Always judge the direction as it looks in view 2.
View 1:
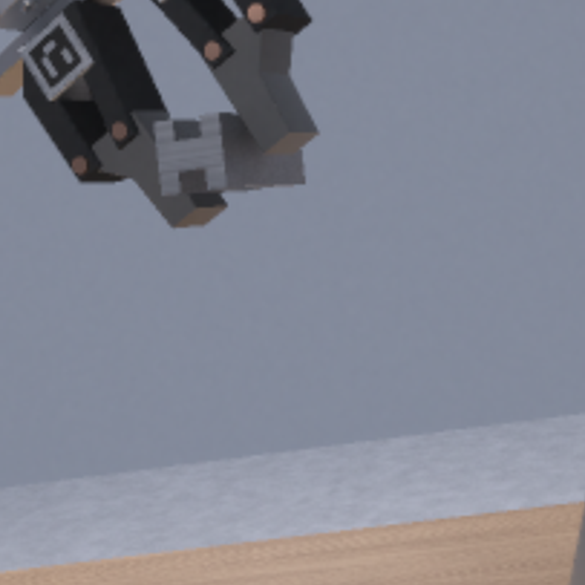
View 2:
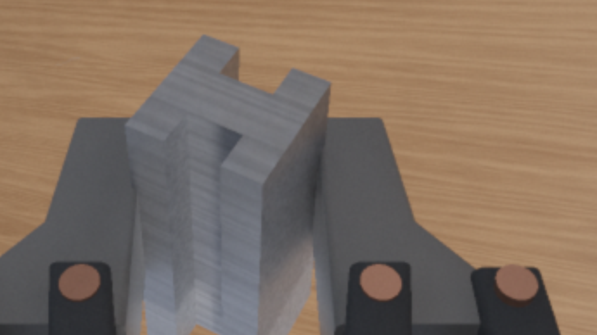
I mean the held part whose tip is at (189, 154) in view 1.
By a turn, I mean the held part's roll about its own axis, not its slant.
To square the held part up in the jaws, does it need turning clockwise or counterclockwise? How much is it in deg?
29° counterclockwise

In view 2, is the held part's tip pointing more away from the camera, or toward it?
toward

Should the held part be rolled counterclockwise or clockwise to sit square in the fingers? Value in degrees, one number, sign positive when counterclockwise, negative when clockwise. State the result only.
29
